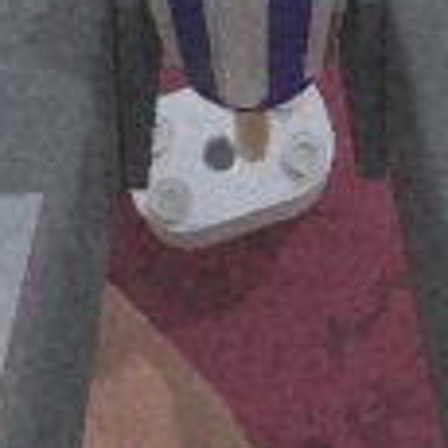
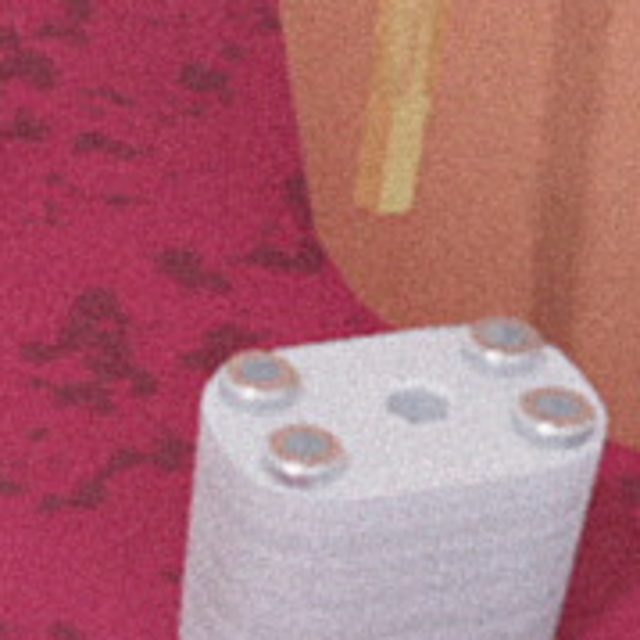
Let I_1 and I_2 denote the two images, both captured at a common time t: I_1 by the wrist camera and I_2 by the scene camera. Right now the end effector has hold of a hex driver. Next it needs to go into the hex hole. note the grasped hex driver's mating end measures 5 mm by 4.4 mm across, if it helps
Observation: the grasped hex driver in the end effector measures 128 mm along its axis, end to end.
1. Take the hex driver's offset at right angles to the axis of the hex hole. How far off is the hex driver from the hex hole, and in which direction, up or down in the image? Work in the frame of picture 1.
1.7 mm down

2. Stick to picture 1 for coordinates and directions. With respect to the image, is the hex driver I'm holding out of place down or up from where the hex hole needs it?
down

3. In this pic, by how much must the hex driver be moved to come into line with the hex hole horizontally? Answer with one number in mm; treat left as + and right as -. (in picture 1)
+5.4 mm
